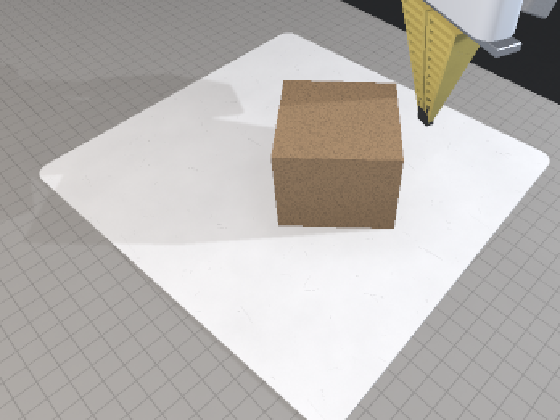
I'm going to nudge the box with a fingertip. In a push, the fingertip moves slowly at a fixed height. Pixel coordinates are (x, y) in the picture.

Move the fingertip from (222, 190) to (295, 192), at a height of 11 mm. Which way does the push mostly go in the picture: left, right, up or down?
right

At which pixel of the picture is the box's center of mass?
(338, 153)

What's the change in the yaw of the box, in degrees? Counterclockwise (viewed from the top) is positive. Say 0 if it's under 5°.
19
